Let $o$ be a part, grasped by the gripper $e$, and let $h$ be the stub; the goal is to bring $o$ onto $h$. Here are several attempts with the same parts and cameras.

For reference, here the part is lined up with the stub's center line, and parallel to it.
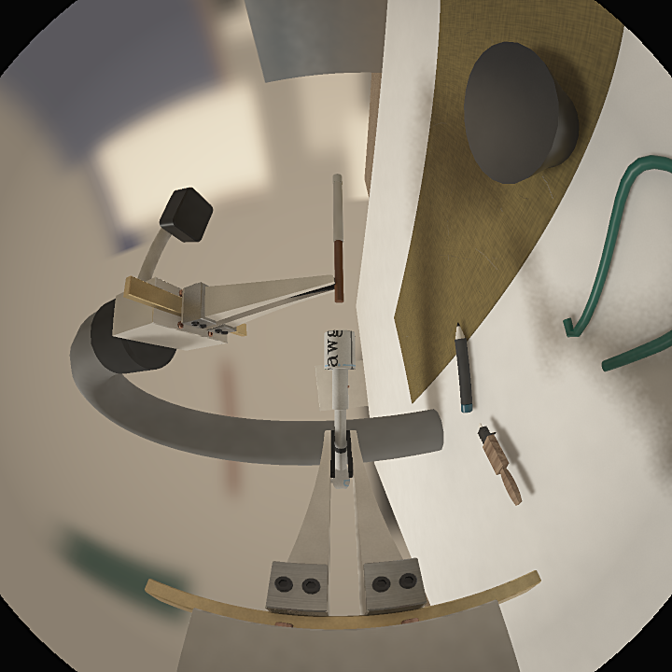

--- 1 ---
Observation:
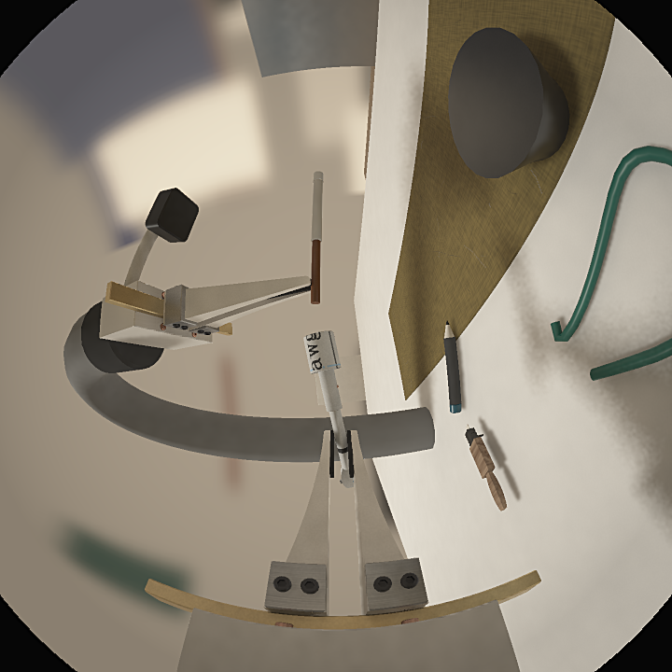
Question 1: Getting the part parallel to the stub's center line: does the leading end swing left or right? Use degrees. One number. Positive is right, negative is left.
12
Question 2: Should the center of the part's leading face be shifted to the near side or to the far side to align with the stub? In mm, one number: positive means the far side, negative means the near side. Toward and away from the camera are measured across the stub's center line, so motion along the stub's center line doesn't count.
-0.8
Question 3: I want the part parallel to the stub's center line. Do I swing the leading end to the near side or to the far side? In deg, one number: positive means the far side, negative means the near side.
-1
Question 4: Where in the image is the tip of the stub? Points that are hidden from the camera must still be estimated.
(315, 303)
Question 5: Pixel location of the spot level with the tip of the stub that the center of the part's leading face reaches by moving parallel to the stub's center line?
(318, 303)
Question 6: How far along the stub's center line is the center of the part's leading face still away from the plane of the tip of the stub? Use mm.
18.4 mm

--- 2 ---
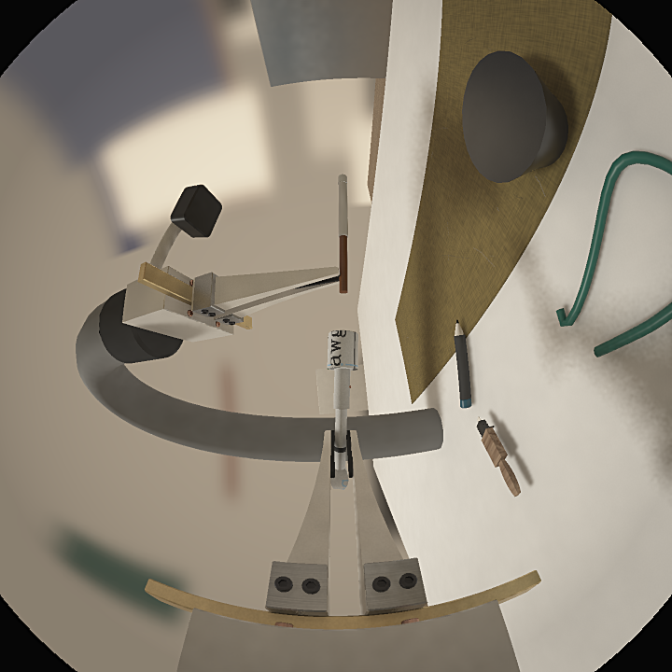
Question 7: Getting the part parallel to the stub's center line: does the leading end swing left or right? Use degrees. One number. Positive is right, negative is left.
-1
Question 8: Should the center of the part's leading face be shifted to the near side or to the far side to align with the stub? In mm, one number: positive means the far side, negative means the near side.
3.5
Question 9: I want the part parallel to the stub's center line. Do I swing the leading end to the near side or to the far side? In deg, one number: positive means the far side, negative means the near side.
-2
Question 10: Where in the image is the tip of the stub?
(343, 292)
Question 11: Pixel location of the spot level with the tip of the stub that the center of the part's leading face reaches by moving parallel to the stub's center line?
(343, 290)
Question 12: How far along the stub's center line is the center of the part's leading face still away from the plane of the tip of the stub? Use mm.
27.1 mm

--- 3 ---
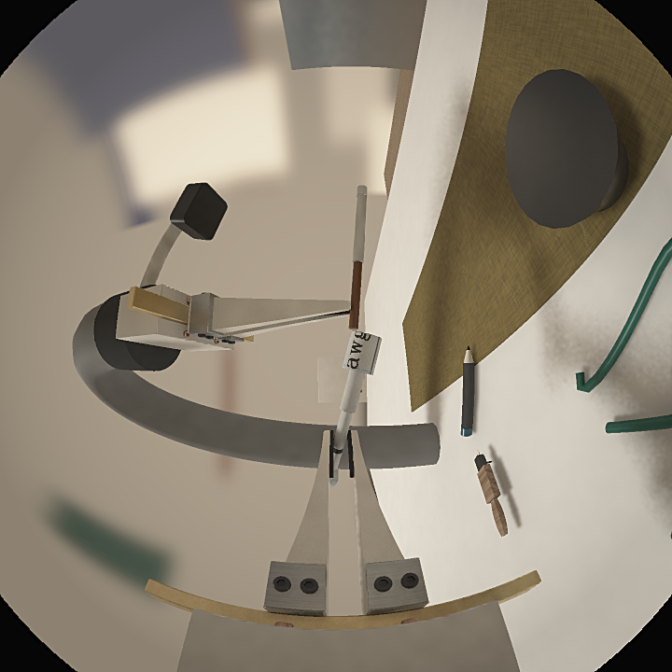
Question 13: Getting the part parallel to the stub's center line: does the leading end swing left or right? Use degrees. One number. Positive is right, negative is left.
-10
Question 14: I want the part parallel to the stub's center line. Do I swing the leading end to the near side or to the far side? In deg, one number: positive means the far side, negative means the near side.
3
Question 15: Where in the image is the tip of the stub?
(353, 328)
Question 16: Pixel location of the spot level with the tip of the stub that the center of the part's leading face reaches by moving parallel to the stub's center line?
(367, 329)
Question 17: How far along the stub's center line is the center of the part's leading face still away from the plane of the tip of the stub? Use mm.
3.4 mm

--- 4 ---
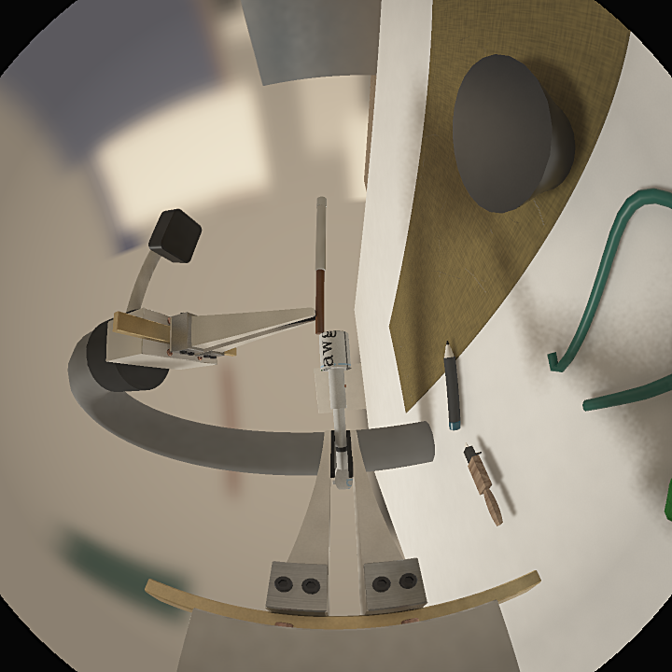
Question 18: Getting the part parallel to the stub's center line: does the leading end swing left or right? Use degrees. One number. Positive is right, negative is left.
3
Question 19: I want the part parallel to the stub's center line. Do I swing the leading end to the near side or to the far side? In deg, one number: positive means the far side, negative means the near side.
-5
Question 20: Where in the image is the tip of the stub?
(319, 333)
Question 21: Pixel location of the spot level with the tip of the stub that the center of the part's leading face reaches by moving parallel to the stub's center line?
(333, 333)
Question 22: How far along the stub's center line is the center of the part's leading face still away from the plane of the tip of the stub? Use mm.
1.0 mm

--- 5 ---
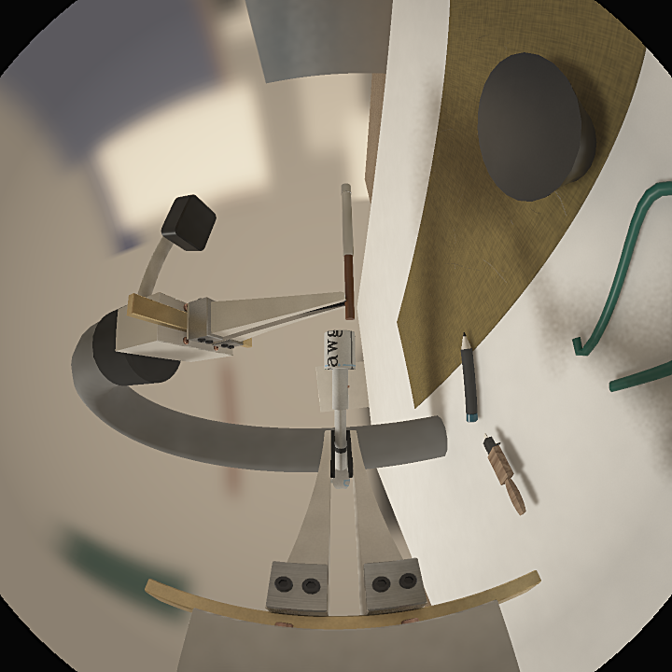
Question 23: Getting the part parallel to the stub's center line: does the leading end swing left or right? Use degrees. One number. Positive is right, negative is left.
0
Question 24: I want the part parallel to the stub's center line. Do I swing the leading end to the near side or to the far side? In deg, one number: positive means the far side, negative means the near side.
0
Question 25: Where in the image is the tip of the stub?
(350, 319)
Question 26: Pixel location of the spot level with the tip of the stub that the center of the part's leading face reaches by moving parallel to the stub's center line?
(339, 319)
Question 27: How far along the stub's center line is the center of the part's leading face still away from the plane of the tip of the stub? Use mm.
7.9 mm

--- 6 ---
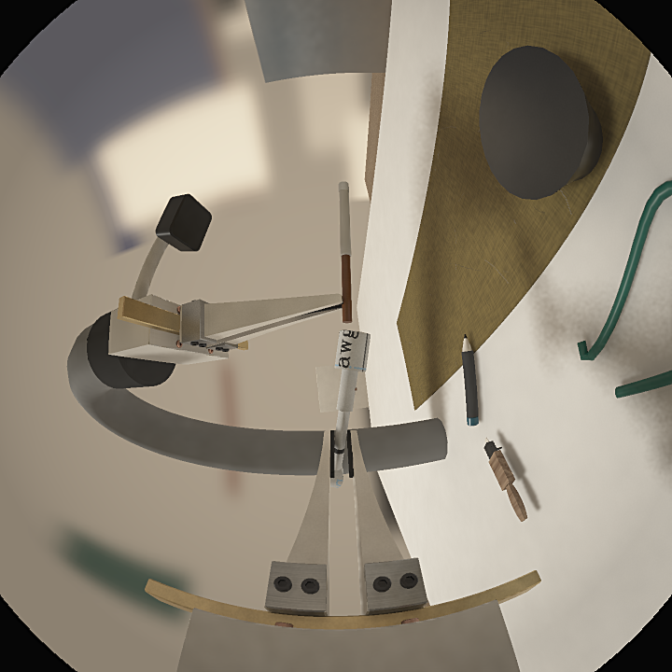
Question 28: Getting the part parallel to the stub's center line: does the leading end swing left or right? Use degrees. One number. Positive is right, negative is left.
-9
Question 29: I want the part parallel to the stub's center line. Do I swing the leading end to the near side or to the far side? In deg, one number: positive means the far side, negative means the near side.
4
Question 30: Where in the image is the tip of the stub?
(347, 322)
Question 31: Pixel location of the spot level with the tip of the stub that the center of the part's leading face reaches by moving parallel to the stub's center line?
(354, 322)
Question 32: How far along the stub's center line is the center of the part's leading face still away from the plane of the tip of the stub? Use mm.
6.0 mm

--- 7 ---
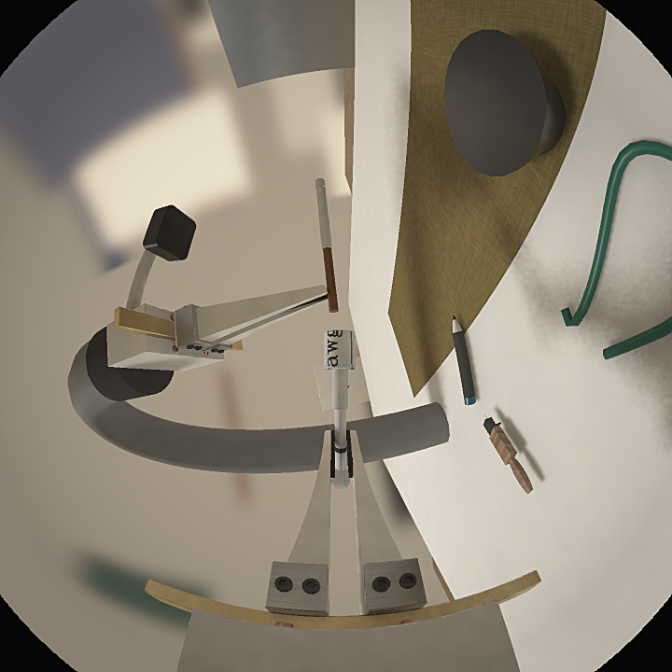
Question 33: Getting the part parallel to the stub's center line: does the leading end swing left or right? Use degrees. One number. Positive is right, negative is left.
-6
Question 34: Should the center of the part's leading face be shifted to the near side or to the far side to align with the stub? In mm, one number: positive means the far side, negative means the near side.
-1.3
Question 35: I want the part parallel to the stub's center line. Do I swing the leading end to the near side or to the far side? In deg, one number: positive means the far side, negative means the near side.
-1
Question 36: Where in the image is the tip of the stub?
(333, 311)
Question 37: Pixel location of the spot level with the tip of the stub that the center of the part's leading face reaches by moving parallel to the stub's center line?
(337, 311)
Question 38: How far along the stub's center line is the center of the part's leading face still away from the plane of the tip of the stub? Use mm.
12.6 mm
